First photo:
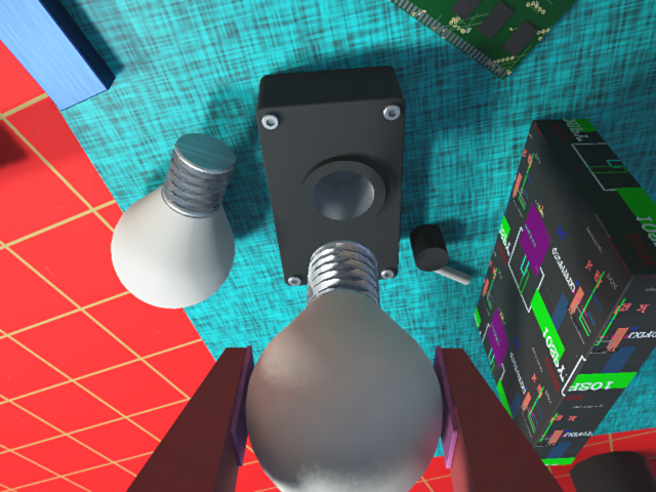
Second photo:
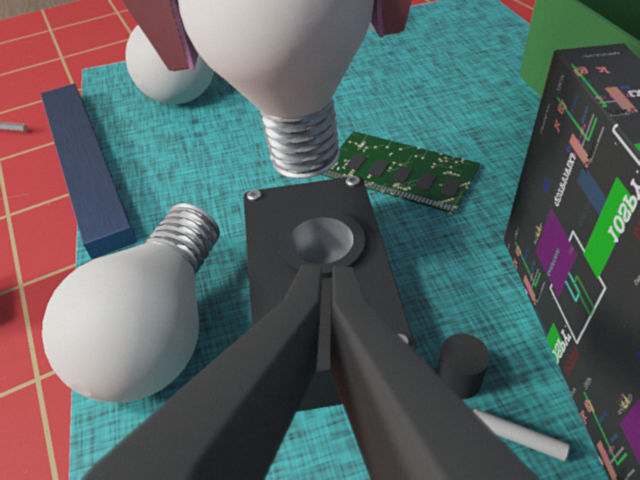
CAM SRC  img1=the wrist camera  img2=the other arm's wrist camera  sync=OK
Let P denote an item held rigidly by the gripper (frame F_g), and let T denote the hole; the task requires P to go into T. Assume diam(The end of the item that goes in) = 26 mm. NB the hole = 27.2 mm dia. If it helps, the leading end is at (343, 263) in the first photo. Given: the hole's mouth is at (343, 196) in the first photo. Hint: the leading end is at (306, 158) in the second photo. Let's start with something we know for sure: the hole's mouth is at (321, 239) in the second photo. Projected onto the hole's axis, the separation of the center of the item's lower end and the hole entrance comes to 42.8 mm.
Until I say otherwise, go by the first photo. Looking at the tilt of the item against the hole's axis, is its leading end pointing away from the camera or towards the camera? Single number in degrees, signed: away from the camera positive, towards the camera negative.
1
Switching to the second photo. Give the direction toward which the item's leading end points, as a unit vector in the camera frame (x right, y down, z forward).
[0.13, 0.69, 0.71]
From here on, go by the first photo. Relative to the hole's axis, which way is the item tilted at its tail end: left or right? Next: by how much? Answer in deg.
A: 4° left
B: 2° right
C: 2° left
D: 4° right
A
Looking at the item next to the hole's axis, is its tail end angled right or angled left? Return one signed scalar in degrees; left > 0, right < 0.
4
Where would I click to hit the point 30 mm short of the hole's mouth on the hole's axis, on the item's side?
(348, 243)
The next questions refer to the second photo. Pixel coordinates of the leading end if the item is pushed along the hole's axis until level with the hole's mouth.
(314, 238)
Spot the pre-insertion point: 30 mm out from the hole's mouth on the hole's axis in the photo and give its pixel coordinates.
(316, 186)
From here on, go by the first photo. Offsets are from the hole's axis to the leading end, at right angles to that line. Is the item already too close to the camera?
Yes
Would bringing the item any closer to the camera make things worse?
Yes
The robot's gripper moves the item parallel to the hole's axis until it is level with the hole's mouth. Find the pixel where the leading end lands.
(336, 193)
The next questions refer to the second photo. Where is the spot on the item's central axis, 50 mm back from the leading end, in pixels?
(282, 26)
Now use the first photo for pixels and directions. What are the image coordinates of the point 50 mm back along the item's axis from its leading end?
(343, 378)
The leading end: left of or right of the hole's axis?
left
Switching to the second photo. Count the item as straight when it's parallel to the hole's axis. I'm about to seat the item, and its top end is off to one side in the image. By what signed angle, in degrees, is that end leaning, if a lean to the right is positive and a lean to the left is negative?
-4°
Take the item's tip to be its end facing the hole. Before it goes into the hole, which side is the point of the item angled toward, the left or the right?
It's angled toward the right.
